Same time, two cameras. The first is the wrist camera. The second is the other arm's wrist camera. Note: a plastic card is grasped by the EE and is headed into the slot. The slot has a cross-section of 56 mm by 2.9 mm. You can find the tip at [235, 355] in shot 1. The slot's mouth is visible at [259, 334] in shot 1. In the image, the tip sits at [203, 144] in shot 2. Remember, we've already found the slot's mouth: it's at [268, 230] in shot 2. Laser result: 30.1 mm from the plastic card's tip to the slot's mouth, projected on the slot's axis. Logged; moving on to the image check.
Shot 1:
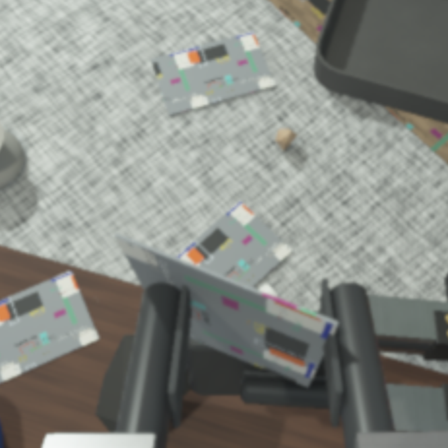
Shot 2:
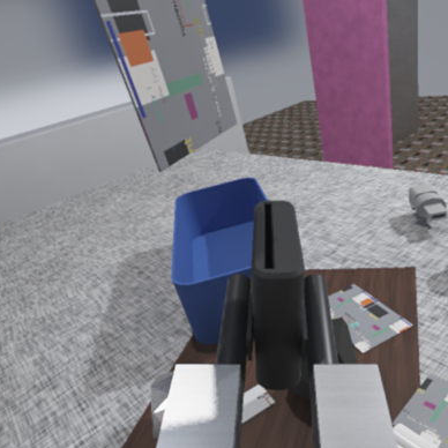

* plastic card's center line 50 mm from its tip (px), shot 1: [230, 319]
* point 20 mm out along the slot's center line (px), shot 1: [260, 311]
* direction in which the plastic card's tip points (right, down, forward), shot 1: [-0.01, 0.30, 0.95]
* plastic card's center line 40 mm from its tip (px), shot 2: [162, 14]
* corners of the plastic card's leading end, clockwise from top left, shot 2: [161, 170], [234, 124], [235, 124], [164, 170]
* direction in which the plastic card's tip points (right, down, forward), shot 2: [0.22, 0.83, 0.52]
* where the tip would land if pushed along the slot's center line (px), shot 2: [211, 221]
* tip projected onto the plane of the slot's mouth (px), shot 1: [237, 387]

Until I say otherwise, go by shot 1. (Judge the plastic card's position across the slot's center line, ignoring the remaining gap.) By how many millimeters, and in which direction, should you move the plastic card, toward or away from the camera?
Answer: 22.6 mm away from the camera

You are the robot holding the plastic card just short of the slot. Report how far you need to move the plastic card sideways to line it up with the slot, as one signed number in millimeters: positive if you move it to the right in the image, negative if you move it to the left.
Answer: +8.9 mm

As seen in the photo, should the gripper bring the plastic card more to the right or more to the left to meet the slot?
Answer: It should bring it more to the right.

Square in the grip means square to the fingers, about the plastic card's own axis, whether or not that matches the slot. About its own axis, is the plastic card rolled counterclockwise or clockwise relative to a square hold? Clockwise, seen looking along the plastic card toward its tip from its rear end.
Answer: clockwise

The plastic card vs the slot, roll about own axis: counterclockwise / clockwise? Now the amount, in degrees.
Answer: clockwise, 23.0°

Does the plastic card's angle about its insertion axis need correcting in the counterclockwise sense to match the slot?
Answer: Yes.

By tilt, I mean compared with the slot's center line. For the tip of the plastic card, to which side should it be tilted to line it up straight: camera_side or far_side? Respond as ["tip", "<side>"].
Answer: ["tip", "camera_side"]
